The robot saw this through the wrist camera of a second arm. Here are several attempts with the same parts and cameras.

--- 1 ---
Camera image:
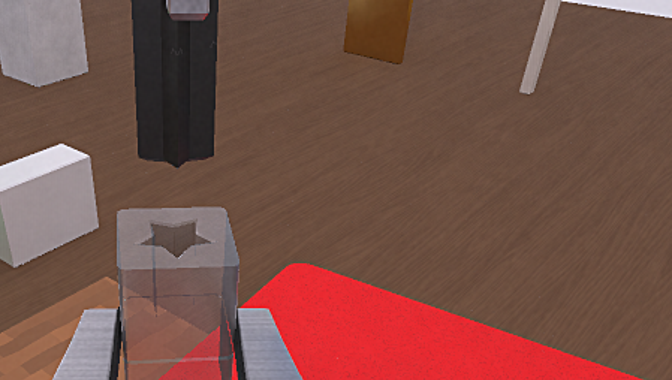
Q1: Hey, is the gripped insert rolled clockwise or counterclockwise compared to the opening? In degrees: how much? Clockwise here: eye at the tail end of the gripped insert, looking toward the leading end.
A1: 0°
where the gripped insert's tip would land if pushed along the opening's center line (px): (175, 235)

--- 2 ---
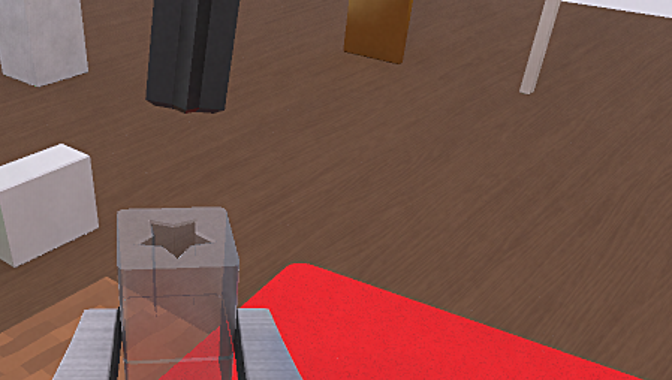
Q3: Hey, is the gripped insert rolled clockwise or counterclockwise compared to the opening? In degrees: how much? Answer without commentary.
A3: clockwise, 3°
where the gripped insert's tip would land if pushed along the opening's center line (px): (184, 237)

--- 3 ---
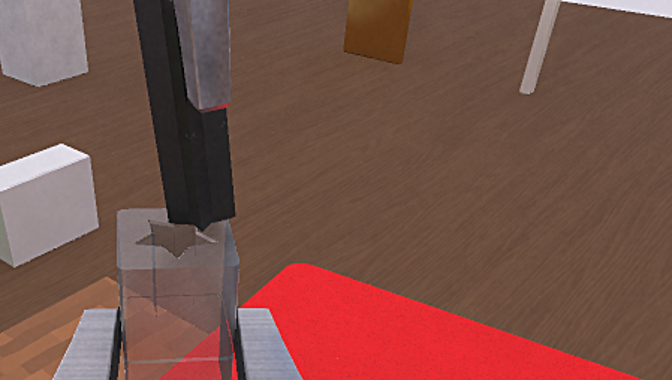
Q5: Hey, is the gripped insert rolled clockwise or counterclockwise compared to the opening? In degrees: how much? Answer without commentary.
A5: clockwise, 6°
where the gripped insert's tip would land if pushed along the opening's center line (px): (202, 221)

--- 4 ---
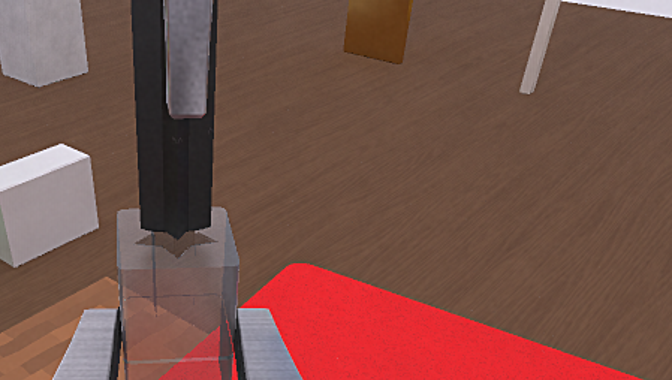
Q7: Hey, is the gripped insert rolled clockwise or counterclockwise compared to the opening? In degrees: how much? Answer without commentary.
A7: 0°
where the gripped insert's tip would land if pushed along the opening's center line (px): (175, 235)

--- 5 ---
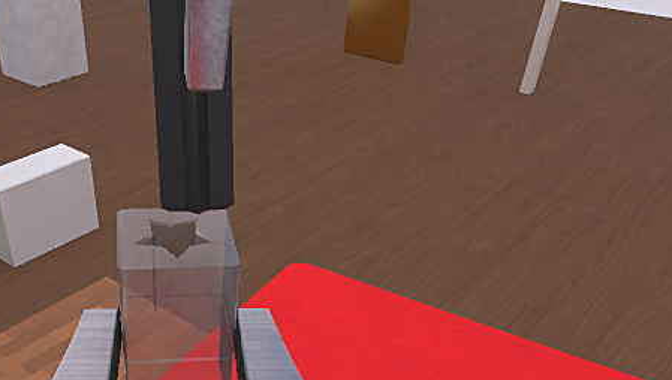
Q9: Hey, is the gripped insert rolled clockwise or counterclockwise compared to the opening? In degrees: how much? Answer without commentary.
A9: 0°
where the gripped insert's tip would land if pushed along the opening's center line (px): (196, 242)

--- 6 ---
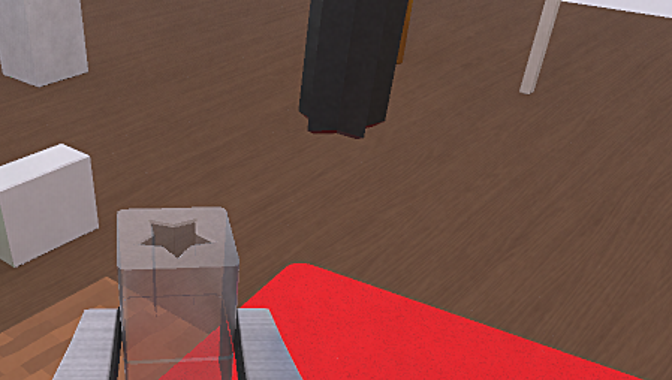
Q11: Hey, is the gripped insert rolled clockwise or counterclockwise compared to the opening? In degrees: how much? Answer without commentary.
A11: counterclockwise, 15°
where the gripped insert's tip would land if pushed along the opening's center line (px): (315, 279)

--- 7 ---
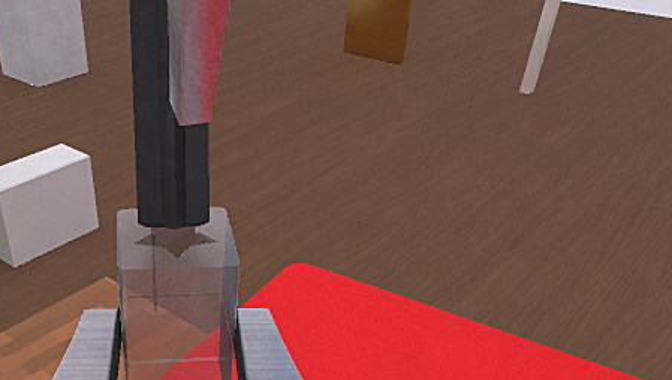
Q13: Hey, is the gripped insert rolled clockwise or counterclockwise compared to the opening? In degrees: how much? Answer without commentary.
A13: counterclockwise, 2°
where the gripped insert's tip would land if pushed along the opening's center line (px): (172, 240)

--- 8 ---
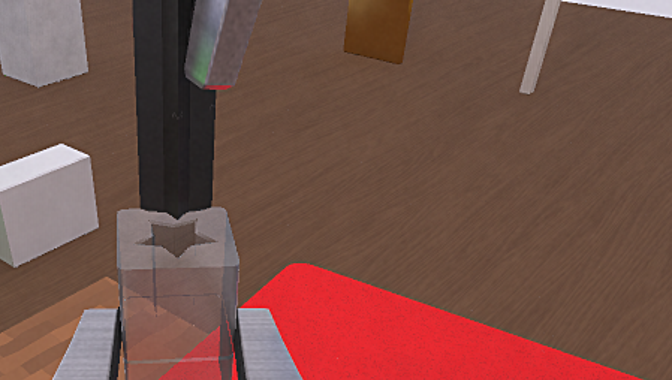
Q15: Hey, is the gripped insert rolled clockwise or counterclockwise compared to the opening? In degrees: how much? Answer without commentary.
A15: 0°
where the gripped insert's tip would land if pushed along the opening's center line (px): (175, 236)
